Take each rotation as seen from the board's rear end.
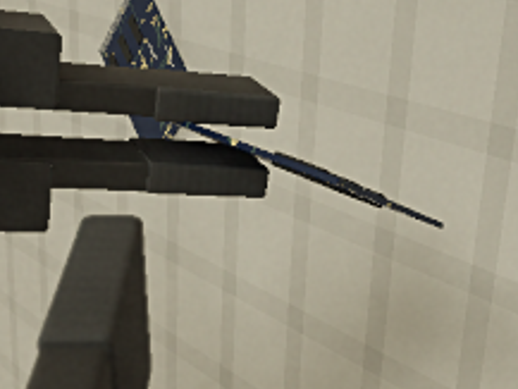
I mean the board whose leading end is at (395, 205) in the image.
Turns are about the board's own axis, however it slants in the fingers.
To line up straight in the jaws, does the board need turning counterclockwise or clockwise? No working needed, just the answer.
Clockwise
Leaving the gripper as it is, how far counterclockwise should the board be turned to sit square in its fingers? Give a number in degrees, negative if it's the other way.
-20
